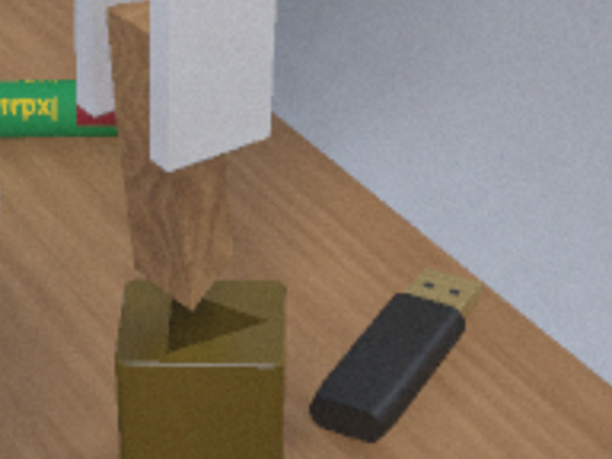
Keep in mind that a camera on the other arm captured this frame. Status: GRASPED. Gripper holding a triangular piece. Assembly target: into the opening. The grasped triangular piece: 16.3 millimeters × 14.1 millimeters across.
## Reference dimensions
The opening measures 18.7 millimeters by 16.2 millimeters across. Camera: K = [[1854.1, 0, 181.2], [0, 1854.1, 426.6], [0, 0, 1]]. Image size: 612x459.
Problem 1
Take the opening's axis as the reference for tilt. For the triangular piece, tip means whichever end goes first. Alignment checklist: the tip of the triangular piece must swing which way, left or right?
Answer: left
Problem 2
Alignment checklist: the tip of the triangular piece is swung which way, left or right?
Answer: right
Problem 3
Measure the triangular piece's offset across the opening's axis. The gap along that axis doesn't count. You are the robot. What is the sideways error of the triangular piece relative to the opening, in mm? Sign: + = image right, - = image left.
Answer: -2.4 mm
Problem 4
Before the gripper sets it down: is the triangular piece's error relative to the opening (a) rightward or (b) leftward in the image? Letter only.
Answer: b
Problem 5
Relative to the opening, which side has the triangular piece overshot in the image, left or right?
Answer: Left
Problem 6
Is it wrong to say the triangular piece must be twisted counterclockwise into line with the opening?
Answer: Yes
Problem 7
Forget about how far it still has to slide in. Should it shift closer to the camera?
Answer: Yes
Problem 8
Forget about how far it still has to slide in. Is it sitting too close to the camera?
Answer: No
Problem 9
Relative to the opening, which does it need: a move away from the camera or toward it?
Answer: toward
